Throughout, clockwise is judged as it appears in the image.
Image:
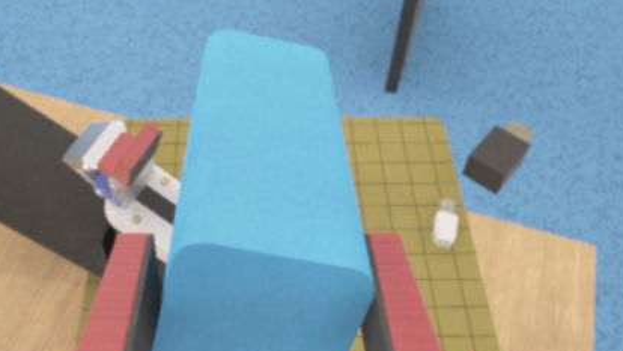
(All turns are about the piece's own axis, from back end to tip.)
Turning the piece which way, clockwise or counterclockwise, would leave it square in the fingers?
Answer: counterclockwise
